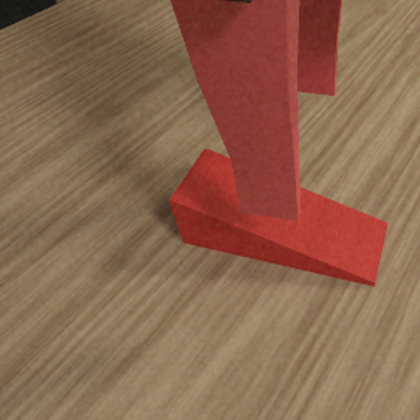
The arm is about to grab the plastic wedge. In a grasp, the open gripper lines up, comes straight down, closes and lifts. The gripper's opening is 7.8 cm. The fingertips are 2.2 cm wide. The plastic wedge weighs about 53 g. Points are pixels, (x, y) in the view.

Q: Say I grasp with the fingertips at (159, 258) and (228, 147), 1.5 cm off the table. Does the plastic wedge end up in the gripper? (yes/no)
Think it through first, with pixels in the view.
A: Way in: clear.
The fingers overlap it by 1.5 cm from their tips.
Width at the pads: 3.6 cm
Once gripped, the pads press on it head-on.
Weight: about 53 g
Center of mass: (260, 215), 3.1 cm horizontally from the middle of where it's gripped
The pads can hold that.
Answer: yes
